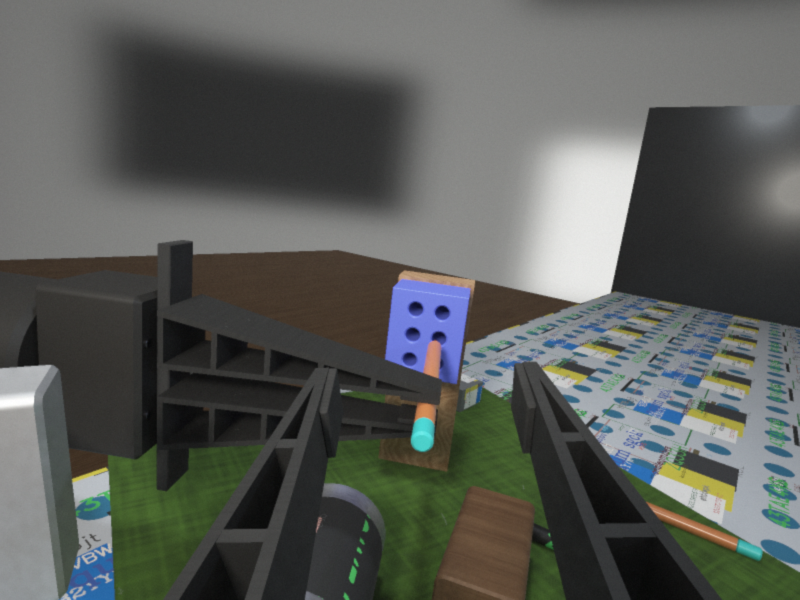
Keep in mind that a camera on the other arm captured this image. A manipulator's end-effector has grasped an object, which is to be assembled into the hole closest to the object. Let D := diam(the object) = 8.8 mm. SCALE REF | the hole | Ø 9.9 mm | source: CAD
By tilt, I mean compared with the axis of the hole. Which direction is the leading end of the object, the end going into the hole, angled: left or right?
left
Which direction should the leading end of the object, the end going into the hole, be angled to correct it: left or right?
right
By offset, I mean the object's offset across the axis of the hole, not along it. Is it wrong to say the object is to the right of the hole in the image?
Yes
